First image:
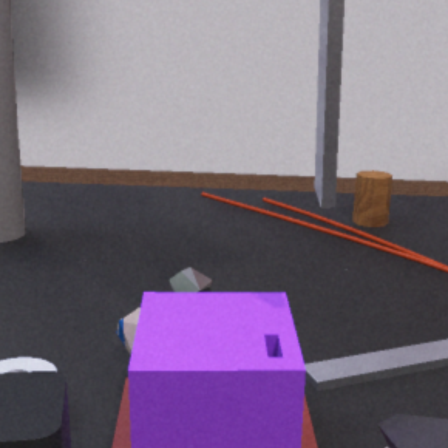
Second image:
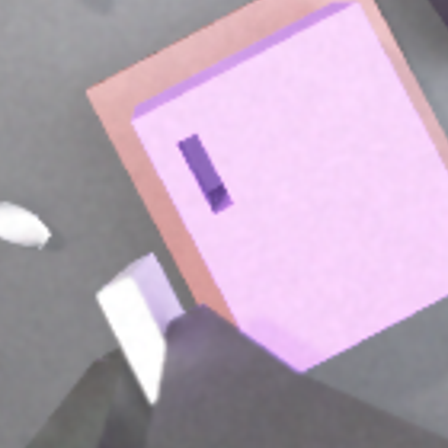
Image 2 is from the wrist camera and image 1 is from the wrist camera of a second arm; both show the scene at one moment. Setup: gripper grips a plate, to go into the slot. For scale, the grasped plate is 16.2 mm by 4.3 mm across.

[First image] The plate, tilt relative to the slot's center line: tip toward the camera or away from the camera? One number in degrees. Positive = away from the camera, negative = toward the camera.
9
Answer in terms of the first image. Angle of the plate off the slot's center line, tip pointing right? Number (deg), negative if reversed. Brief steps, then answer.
Tip at (324, 198)
50 mm back along its center line: (330, 30)
If it were straight, that would be at (335, 27)
The difference has a component of 5.4 px left
At about 3.56 px/mm, that's 5.4 / 3.56 = 1.5 mm
Its tail end leans asin(1.5 / 50) = 2° that way, so its tip points right
=> 2
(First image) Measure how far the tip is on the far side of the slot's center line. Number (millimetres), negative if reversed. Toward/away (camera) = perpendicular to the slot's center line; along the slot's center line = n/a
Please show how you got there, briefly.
Tip at (324, 198), slot at (273, 345)
Gap along the axis ≈ 46.0 mm
Pushed straight in, it lands at (315, 332)
Its miss has a component of 15.6 px away from the camera
Scale that way ≈ 1.31 px/mm
Offset = 15.6 / 1.31 = 11.9 mm
=> 11.9
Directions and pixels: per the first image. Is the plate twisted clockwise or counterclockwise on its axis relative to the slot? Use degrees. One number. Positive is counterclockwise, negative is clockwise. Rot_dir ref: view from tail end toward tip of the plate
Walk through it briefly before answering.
Across its tip, its midline runs from (317, 198) to (331, 197)
Matched to the slot, that would run from (317, 198) to (331, 197)
So it's rolled about 0°
=> 0
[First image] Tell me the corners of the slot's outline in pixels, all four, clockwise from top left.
(264, 334), (278, 334), (283, 357), (267, 357)
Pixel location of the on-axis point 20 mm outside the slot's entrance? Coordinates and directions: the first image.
(275, 287)
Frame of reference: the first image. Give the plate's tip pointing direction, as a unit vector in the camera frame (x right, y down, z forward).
[-0.01, 0.86, 0.51]
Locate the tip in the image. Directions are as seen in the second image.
(163, 300)
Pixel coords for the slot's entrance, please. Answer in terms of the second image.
(205, 173)
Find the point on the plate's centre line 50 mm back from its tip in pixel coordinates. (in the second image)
(156, 325)
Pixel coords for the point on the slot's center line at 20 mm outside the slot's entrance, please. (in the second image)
(208, 187)
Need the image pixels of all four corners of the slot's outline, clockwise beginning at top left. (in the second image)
(176, 143), (196, 132), (234, 204), (214, 215)
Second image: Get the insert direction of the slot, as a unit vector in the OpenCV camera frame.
[0.00, 0.00, 1.00]
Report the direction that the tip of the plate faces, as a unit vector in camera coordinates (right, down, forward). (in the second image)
[0.02, 0.15, 0.99]
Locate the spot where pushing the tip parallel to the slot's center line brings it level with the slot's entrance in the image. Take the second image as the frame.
(163, 251)
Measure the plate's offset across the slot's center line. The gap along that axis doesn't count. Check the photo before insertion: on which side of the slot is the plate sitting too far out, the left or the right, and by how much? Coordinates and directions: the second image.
The left, 8.7 mm
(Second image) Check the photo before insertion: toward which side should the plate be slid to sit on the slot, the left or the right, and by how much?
The right, 8.7 mm
